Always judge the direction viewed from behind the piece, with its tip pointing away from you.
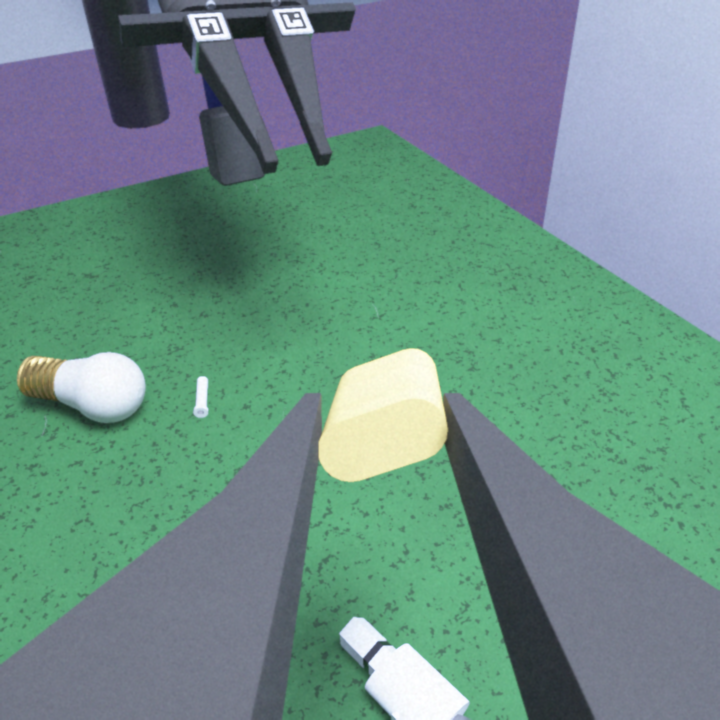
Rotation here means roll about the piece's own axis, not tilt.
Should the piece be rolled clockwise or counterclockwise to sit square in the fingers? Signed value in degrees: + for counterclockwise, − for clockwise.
-21
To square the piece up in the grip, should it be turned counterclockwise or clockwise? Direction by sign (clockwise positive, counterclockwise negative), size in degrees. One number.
21
